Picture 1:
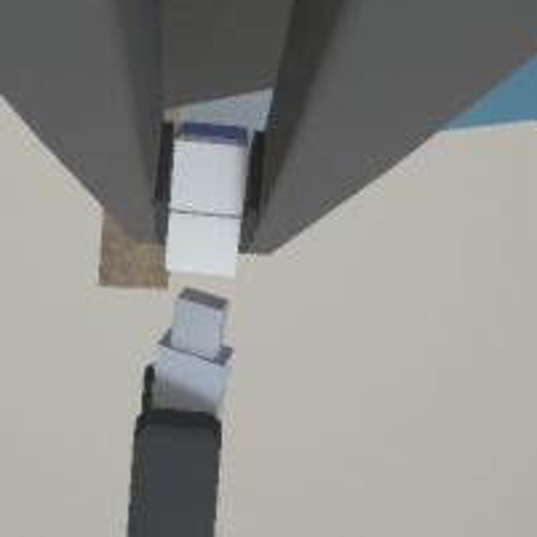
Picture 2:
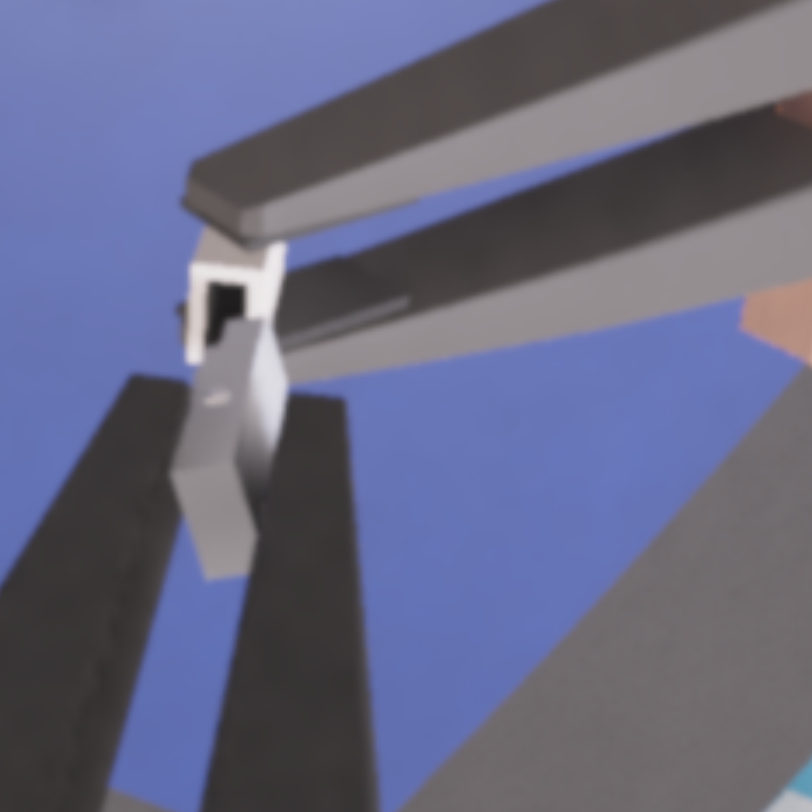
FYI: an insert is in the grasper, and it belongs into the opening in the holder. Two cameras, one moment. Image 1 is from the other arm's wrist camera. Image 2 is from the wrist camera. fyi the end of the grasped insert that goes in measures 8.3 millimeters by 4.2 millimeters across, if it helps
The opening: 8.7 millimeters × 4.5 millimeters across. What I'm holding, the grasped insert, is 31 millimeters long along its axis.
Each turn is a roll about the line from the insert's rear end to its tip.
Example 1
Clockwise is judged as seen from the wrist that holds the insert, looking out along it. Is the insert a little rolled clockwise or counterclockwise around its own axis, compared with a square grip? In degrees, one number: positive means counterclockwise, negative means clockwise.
18
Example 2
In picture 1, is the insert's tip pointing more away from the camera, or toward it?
Toward
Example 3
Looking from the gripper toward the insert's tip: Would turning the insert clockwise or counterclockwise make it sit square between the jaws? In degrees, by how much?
Clockwise, 18°
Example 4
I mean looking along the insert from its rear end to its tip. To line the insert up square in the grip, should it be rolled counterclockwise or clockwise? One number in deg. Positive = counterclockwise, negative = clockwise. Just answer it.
-18
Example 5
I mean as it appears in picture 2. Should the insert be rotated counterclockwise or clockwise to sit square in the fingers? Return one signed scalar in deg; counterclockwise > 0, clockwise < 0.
-18
